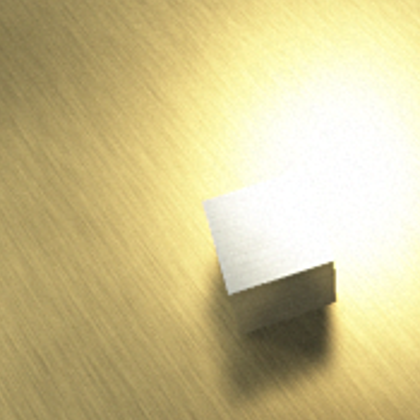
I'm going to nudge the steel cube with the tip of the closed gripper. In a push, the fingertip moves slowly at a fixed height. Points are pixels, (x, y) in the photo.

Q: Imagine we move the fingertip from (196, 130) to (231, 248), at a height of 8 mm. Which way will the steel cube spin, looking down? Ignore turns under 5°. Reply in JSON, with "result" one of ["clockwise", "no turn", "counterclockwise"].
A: {"result": "counterclockwise"}
